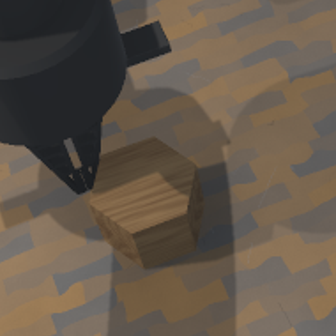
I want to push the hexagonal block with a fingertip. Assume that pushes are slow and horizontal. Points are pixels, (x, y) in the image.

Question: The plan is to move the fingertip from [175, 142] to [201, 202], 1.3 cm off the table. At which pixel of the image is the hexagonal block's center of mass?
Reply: [149, 203]

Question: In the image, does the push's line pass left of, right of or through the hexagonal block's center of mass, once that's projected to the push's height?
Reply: Right of it

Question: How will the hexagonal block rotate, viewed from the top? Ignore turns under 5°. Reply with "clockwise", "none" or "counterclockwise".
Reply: clockwise
